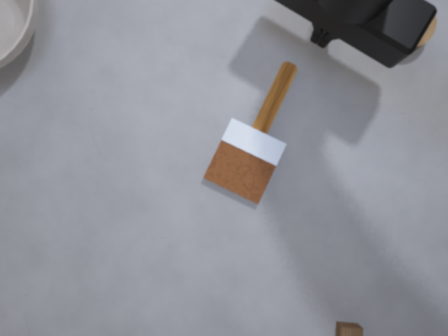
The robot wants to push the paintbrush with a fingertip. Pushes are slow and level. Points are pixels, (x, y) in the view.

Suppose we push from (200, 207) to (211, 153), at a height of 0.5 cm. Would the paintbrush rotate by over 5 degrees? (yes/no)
yes
